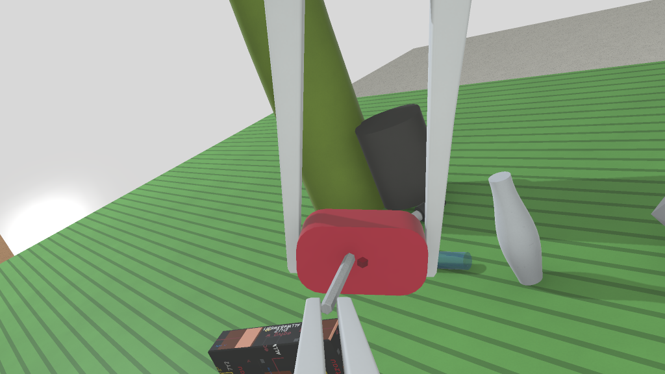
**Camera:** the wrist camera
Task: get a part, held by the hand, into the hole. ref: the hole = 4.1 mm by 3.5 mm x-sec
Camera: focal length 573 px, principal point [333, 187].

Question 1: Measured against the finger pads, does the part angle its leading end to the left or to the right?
right
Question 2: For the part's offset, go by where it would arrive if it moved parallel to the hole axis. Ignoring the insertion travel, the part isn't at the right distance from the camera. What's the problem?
It's too close to the camera.
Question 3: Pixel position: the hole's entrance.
[362, 262]
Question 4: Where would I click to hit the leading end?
[350, 257]
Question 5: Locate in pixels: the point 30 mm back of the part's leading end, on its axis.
[329, 301]
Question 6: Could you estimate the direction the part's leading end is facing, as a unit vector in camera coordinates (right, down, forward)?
[0.22, -0.29, 0.93]
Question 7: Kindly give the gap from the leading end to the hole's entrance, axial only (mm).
0 mm
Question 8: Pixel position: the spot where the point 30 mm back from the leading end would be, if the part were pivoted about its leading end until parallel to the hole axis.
[346, 302]
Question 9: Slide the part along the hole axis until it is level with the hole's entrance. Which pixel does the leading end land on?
[350, 257]
